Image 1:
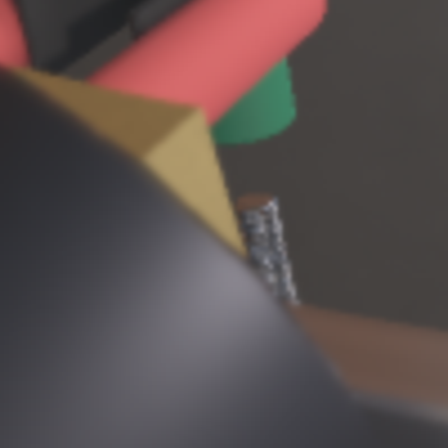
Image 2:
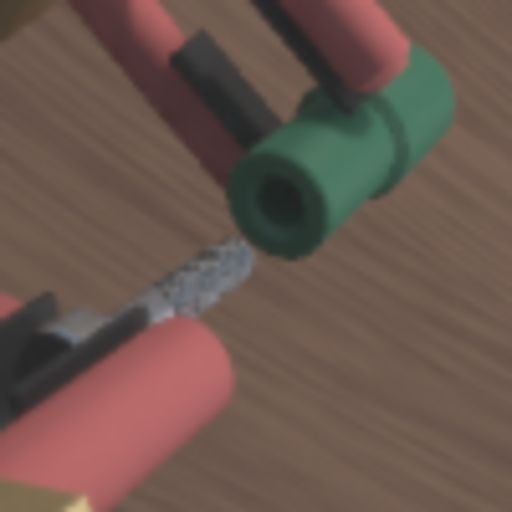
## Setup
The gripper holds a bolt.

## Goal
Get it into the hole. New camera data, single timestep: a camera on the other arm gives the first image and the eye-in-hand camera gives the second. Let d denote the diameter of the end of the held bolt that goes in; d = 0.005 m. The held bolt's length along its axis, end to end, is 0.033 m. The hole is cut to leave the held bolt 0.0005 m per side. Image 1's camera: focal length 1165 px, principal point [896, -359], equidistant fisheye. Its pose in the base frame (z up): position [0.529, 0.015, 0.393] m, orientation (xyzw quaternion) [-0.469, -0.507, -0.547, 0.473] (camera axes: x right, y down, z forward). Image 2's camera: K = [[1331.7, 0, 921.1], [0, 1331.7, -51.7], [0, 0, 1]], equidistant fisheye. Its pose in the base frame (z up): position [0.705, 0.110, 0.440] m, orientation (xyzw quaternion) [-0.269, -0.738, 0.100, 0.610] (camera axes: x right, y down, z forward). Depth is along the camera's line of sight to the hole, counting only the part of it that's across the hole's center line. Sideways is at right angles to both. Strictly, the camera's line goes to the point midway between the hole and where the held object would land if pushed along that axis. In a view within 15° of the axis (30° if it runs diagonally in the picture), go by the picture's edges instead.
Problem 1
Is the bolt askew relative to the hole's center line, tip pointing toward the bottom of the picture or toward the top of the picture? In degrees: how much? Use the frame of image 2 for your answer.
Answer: down, 5°

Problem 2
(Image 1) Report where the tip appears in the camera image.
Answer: [255, 201]

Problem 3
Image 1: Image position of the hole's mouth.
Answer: [237, 120]

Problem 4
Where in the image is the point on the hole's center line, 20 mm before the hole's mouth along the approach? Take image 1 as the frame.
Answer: [271, 273]

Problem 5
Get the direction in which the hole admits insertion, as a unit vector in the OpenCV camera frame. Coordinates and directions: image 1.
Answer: [-0.02, -1.00, -0.04]

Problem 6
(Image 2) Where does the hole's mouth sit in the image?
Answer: [276, 207]

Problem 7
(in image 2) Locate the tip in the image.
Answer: [235, 257]

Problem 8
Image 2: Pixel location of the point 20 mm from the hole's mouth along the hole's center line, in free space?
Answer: [193, 282]

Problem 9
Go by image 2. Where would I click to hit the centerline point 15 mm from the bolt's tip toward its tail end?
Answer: [163, 307]

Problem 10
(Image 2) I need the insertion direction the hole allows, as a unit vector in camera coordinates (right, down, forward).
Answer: [0.00, -0.21, 0.98]

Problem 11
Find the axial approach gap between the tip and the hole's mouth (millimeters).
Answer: 11 mm

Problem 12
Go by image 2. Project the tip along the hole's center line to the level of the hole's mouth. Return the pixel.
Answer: [278, 218]

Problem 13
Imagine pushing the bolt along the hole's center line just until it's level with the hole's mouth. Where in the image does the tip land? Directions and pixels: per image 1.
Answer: [237, 115]
